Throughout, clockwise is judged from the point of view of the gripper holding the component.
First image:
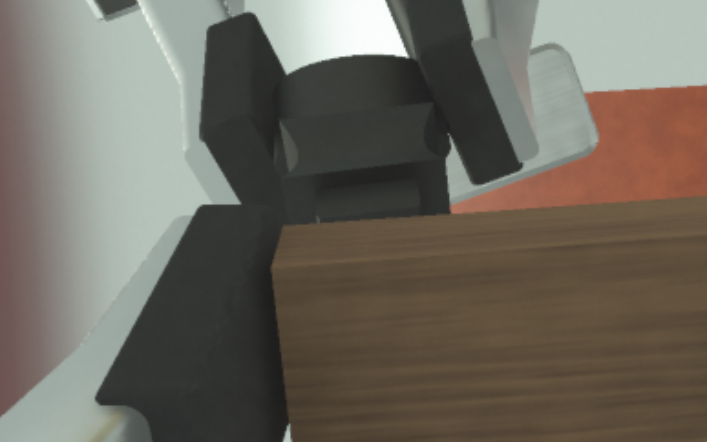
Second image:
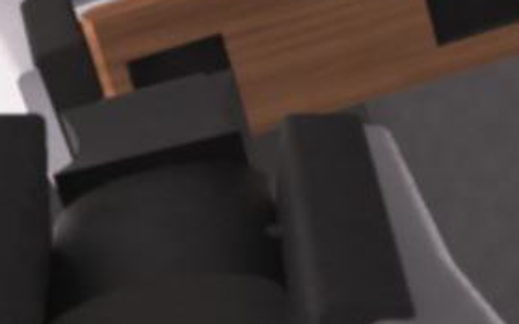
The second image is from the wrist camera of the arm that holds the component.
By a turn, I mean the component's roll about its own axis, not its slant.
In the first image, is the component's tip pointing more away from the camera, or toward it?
toward
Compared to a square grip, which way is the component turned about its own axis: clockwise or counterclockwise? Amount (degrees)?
counterclockwise, 16°
